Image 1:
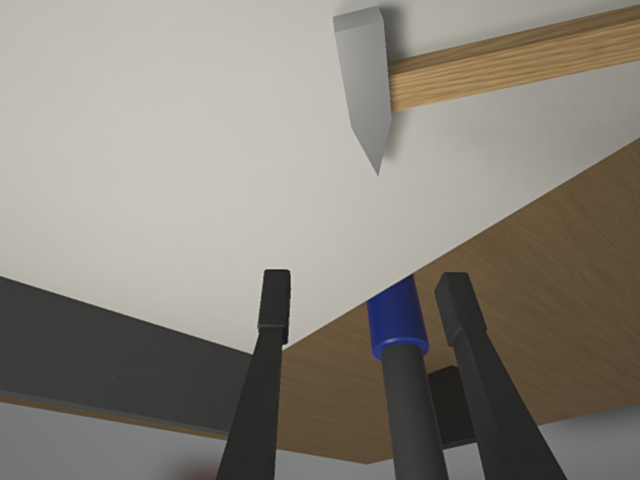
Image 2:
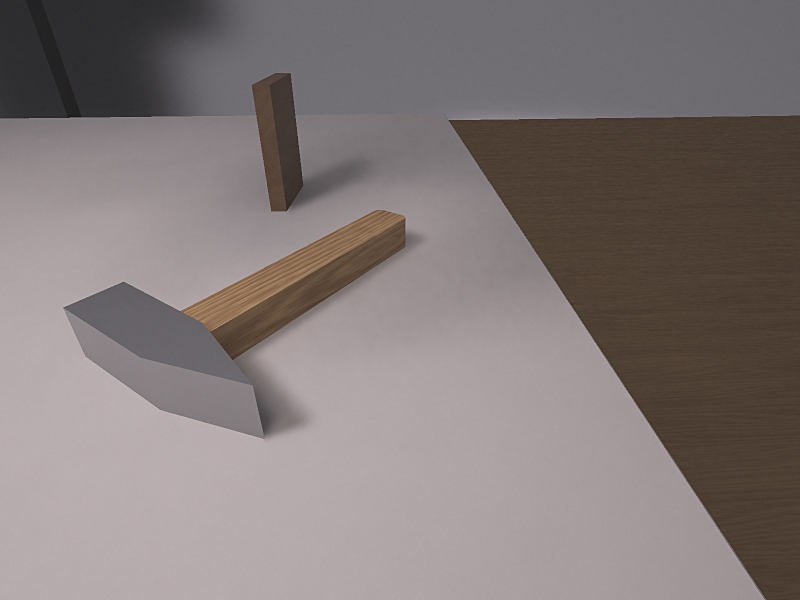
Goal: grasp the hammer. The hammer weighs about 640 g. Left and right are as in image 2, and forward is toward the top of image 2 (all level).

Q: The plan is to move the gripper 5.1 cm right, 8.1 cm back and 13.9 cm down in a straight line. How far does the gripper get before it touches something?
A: All the way
